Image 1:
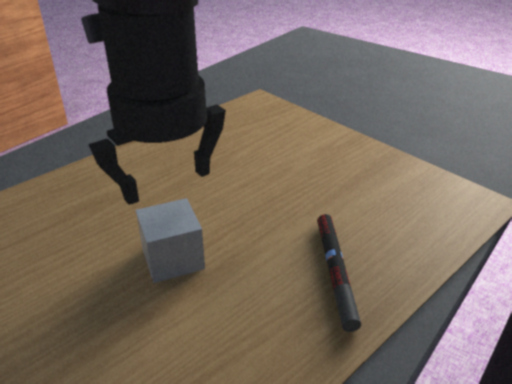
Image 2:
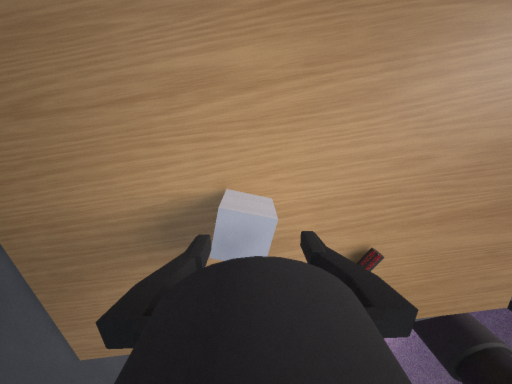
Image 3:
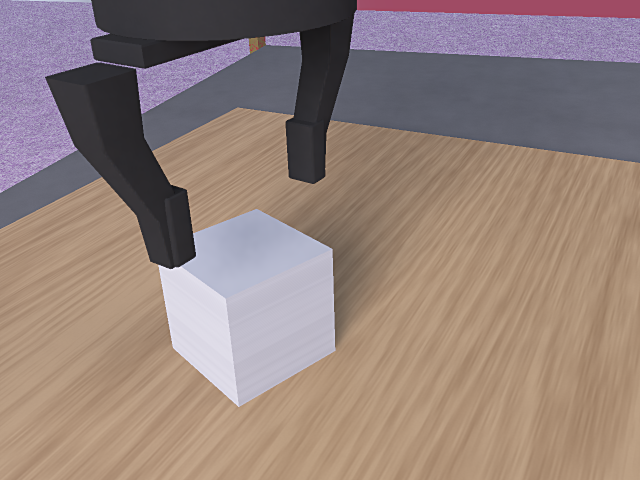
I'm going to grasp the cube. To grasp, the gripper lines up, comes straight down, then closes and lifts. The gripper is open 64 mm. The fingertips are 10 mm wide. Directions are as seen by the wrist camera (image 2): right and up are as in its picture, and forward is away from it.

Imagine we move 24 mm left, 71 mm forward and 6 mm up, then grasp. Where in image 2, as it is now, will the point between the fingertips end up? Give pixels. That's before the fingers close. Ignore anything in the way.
[233, 218]

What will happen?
A finger hits the cube on the way in.

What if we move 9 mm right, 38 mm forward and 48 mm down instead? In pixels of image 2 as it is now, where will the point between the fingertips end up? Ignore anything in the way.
[265, 281]

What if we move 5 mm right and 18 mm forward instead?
[262, 234]

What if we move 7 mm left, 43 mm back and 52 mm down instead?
[241, 370]

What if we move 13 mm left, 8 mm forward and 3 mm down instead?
[238, 241]
